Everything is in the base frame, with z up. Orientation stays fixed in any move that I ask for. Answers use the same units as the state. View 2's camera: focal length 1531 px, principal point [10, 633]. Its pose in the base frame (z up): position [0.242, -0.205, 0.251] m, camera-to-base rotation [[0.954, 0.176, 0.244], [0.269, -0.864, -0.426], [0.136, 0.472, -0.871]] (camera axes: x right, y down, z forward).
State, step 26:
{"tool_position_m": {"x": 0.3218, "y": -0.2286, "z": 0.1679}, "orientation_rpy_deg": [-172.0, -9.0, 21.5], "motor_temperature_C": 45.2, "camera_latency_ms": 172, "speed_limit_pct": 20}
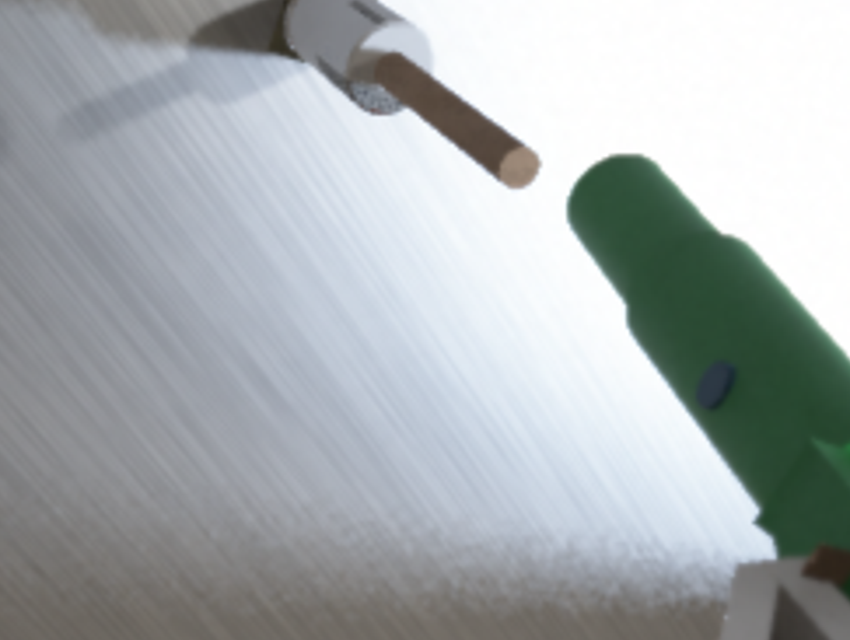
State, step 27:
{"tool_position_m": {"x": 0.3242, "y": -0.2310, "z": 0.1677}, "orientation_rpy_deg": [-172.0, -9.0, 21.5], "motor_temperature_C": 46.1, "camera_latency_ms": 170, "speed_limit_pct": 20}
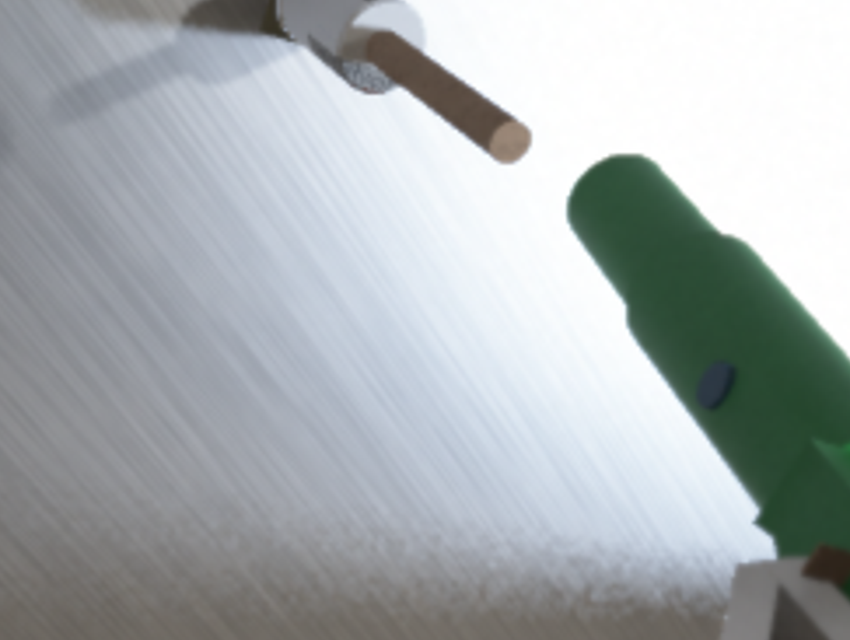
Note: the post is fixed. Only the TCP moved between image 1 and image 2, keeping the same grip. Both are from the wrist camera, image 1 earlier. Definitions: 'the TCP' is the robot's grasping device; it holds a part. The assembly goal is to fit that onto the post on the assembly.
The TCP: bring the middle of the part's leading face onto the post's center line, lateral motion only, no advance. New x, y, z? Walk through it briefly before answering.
Now at {"x": 0.3242, "y": -0.2310, "z": 0.1677}
Move by {"x": -0.0005, "y": -0.0014, "z": -0.0001}
x: 0.3242 - 0.0005 = 0.3237
y: -0.2310 - 0.0014 = -0.2324
z: 0.1677 - 0.0001 = 0.1676
So: {"x": 0.3237, "y": -0.2324, "z": 0.1676}
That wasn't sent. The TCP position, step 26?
{"x": 0.3218, "y": -0.2286, "z": 0.1679}
